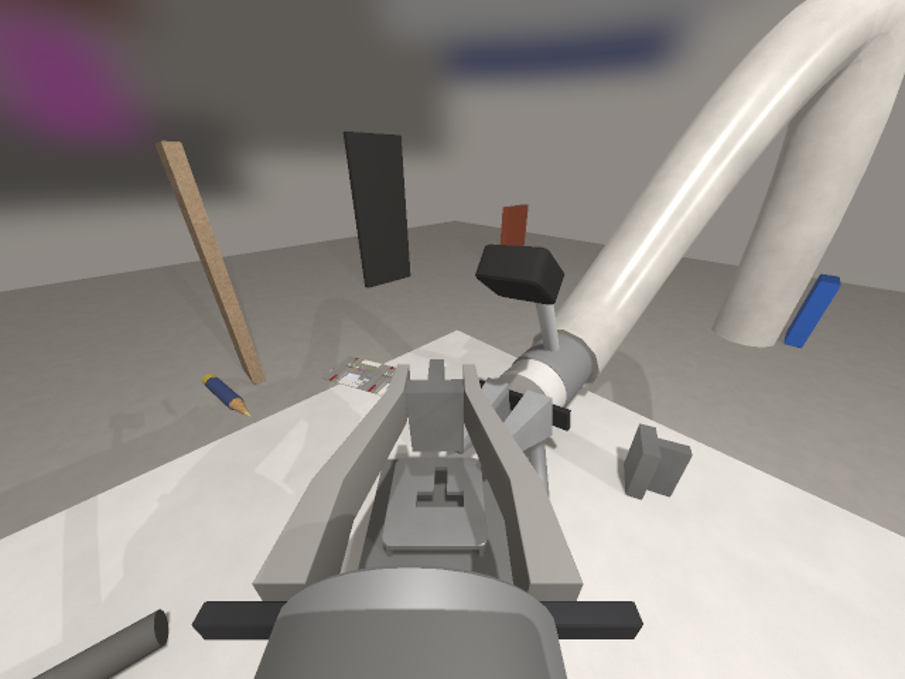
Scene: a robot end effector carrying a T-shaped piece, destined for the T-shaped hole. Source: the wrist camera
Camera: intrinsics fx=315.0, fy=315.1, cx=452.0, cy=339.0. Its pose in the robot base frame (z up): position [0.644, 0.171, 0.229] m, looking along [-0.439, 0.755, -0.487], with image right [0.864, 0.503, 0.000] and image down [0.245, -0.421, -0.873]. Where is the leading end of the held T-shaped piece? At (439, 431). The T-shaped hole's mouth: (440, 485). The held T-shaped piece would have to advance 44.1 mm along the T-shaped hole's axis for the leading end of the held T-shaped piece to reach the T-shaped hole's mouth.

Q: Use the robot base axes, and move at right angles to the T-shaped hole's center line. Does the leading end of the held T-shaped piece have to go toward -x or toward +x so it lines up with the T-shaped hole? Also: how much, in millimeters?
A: 4.5 mm +x
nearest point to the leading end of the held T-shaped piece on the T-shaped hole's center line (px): (439, 441)
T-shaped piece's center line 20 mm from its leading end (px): (437, 409)
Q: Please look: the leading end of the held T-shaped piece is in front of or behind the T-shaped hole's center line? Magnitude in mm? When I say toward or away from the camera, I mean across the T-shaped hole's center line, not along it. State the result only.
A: 8.3 mm behind
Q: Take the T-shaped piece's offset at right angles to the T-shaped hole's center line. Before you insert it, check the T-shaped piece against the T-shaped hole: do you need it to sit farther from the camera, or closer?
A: Closer
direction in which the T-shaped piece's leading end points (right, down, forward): [0.02, 0.86, 0.51]
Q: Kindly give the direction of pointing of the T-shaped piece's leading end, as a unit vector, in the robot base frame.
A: [0.00, 0.03, -1.00]
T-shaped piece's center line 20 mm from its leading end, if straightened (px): (438, 409)
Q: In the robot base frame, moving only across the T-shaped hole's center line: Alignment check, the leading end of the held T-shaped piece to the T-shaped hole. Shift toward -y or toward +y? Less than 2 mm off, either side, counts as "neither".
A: -y
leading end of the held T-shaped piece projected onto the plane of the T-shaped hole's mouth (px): (440, 475)
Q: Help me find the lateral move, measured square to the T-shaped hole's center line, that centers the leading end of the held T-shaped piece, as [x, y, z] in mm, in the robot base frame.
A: [4.5, -6.9, 0.0]
